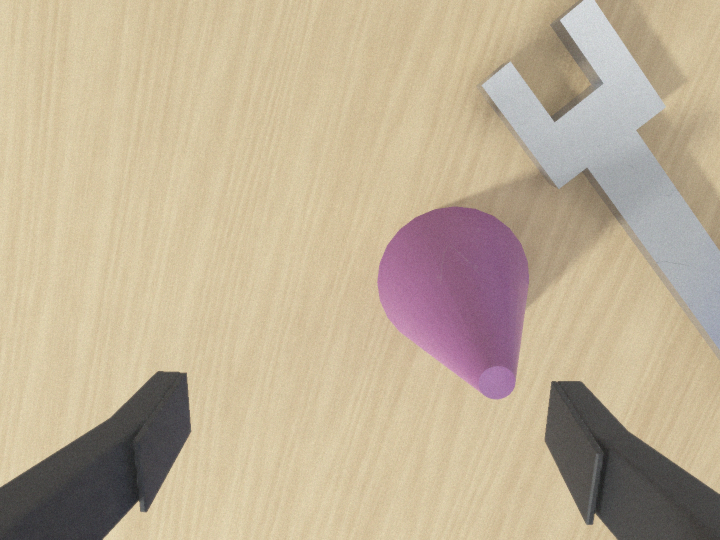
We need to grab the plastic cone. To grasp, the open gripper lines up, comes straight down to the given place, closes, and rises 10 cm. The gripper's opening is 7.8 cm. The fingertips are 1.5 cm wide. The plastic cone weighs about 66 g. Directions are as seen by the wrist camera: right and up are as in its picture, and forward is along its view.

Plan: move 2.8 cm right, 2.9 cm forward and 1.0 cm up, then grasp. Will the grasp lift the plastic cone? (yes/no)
yes

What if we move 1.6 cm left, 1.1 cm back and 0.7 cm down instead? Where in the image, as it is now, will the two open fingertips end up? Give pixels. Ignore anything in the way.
(96, 449) and (486, 460)

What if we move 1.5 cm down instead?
(189, 472) and (547, 481)

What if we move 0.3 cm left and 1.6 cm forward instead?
(195, 387) and (512, 394)

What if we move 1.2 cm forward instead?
(204, 390) and (530, 398)

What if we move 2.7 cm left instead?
(65, 402) and (421, 411)
